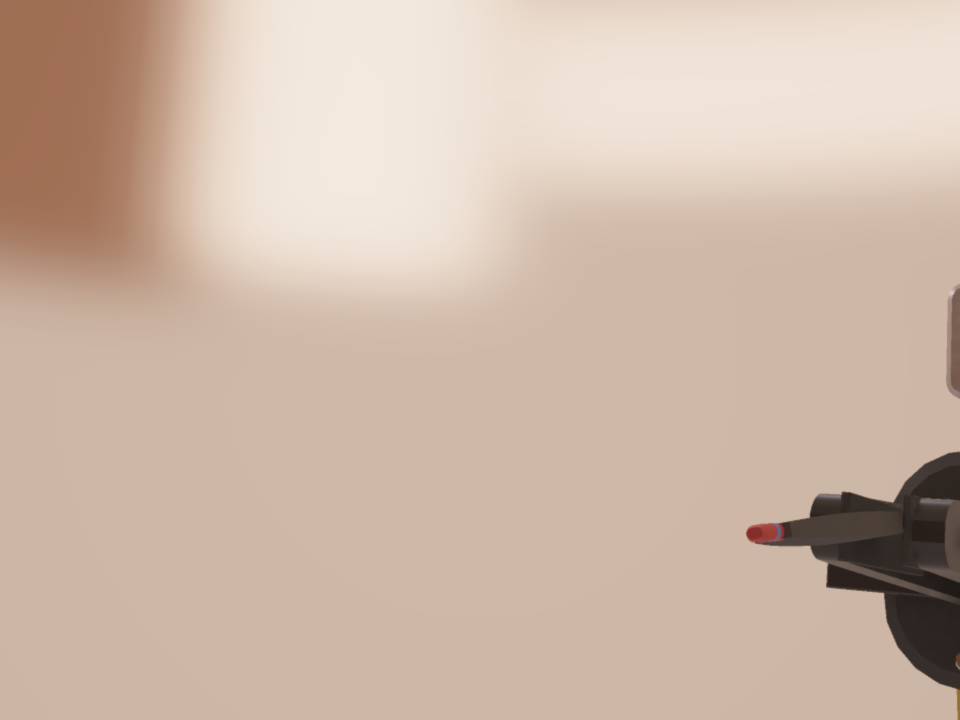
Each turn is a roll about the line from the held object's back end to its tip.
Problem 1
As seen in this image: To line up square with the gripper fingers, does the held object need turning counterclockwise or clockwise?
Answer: Clockwise
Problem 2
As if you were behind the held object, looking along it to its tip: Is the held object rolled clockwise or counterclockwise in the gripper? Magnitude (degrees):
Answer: Clockwise, 13 deg
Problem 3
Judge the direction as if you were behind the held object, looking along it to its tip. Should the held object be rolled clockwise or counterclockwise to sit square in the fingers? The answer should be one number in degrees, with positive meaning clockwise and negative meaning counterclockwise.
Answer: -13
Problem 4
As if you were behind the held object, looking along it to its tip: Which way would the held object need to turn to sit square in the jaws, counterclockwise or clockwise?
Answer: Counterclockwise
